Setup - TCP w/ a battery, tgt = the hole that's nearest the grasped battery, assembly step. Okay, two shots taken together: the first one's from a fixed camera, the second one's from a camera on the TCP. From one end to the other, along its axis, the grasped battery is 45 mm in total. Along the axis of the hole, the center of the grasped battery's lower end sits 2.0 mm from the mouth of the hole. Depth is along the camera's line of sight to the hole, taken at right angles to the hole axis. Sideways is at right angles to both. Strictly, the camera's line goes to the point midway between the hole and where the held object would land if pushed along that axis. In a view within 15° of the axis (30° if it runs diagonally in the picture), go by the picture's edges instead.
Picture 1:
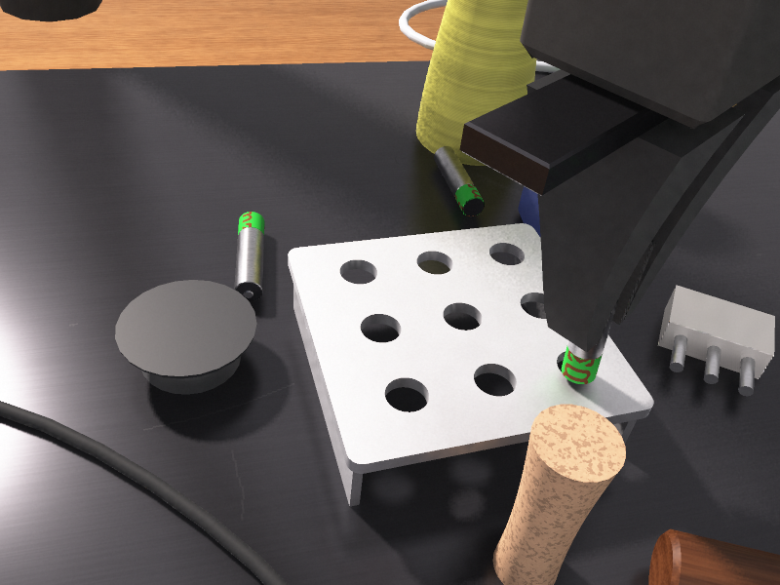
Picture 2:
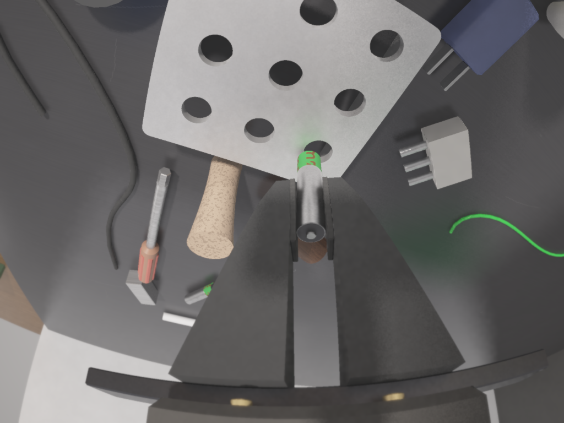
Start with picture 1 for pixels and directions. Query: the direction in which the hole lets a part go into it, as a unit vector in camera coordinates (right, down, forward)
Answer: [-0.09, 0.74, 0.66]
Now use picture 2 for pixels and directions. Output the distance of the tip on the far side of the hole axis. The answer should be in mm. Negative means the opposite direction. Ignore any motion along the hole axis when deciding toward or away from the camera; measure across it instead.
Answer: 2.4
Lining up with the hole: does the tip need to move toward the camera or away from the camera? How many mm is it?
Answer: Toward, 2.4 mm
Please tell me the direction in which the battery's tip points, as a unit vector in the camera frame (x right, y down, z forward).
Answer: [0.05, -0.71, 0.71]
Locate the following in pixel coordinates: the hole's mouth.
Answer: (318, 152)
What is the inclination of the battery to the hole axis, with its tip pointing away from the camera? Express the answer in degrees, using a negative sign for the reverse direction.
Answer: 4
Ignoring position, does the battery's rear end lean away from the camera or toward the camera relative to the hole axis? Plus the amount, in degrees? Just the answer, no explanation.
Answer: Toward, 4°
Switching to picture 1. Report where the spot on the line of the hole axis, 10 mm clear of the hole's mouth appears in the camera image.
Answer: (586, 343)
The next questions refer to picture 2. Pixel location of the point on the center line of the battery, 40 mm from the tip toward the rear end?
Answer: (310, 225)
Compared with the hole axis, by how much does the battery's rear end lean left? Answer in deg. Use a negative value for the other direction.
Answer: 1
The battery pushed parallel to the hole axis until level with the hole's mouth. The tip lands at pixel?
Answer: (308, 157)
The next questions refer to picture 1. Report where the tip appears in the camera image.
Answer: (578, 372)
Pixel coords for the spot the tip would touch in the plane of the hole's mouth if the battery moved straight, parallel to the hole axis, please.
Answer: (576, 377)
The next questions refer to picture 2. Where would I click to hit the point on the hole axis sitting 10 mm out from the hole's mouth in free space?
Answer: (319, 166)
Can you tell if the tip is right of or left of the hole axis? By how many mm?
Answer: Left, 4.4 mm
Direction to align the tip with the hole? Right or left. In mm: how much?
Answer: Right, 4.4 mm
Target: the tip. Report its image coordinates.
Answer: (308, 159)
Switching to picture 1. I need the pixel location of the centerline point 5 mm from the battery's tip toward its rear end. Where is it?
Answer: (581, 361)
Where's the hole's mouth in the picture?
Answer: (577, 365)
